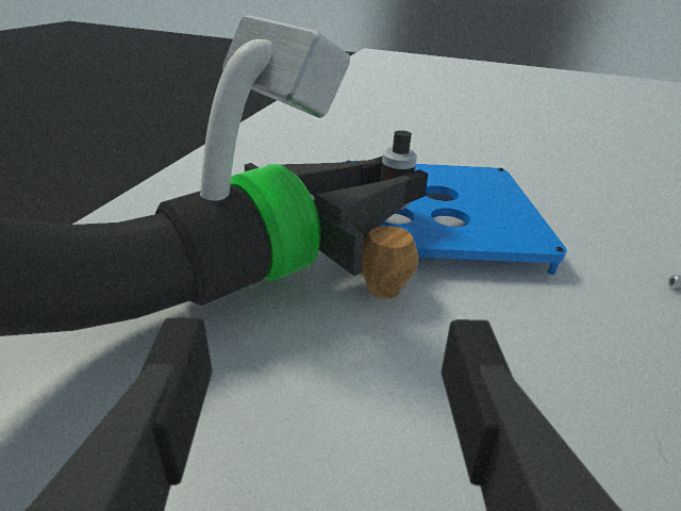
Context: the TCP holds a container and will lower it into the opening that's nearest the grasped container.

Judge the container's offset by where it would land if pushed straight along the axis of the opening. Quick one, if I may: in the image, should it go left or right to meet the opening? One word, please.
right
